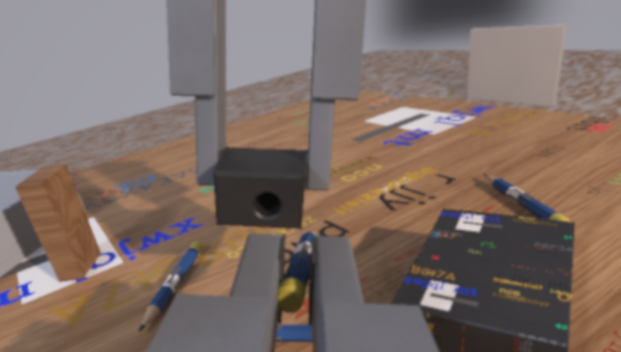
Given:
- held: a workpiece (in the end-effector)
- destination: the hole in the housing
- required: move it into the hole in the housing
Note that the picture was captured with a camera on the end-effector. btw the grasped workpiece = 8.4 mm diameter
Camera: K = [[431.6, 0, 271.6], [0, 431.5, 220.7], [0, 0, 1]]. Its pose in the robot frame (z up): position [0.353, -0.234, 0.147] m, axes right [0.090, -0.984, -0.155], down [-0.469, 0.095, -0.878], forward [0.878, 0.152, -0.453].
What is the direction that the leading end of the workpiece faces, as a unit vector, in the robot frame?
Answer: [0.96, -0.04, -0.27]
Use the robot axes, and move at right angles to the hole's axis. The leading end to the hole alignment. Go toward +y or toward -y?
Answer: +y
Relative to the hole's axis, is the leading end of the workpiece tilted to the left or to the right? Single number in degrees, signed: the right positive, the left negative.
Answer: 6
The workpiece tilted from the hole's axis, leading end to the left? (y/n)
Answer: No
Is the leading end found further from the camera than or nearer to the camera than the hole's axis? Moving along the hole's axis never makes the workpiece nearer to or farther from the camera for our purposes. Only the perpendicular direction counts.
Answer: Further
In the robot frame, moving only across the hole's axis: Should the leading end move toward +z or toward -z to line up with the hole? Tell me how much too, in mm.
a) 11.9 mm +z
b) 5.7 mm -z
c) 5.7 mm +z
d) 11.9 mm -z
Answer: a
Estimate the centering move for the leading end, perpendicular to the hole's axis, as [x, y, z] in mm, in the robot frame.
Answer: [0.4, 21.0, 11.9]
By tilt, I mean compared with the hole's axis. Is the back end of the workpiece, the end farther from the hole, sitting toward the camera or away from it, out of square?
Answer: Toward the camera
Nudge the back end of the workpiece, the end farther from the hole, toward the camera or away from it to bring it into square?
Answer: Away from it
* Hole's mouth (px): [267, 205]
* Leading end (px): [312, 230]
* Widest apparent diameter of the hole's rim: 27 px
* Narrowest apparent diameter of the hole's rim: 24 px
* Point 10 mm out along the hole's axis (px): [265, 214]
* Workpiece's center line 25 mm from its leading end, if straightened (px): [312, 257]
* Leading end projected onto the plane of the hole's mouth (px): [313, 223]
